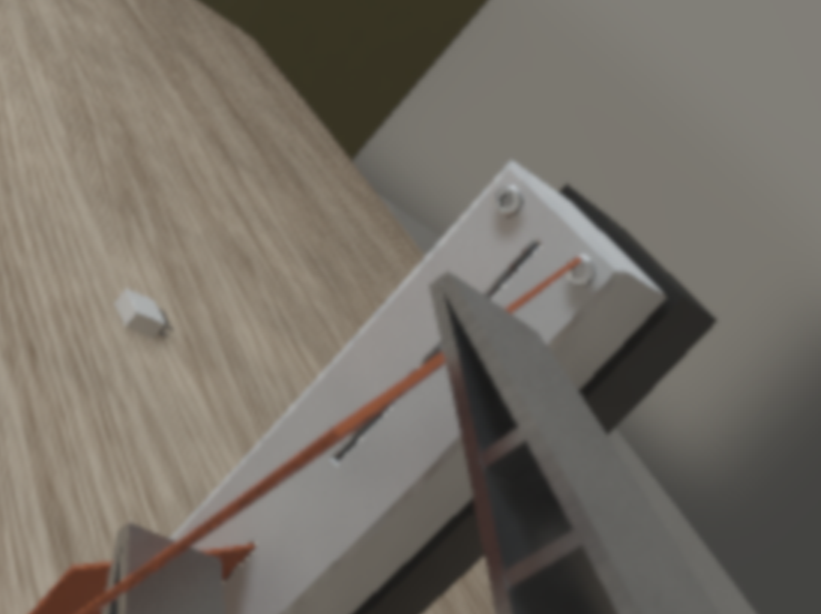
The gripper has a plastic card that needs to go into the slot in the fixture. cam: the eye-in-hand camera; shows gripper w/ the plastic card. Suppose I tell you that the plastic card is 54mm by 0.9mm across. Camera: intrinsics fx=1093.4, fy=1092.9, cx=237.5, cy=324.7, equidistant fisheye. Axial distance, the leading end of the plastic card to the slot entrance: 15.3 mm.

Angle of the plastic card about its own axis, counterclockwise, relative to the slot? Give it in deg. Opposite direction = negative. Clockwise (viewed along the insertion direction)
-12
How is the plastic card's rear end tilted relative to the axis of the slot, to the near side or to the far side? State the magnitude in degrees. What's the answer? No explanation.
Near side, 5°
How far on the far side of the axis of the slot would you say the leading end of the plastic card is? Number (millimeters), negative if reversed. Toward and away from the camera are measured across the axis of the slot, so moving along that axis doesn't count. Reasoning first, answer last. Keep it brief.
Tip at [450, 356], slot at [433, 355]
Gap along the axis ≈ 15.3 mm
Pushed straight in, it lands at [484, 363]
Its miss has a component of 51.1 px to the near side
Scale that way ≈ 5.3 px/mm
Offset = 51.1 / 5.3 = 9.6 mm
Final answer: -9.6
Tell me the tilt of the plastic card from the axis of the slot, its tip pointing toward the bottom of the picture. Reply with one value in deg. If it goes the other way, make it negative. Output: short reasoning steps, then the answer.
Tip at [450, 356]
50 mm back along its center line: [310, 456]
If it were straight, that would be at [292, 326]
The difference has a component of 124.5 px toward the bottom of the picture
At about 8.36 px/mm, that's 124.5 / 8.36 = 14.9 mm
Its rear end leans asin(14.9 / 50) = 17° that way, so its tip points toward the top of the picture
Final answer: -17
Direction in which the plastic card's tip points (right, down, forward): [0.50, -0.21, 0.84]
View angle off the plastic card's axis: 24°
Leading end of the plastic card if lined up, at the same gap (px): [397, 348]
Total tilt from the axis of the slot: 18°
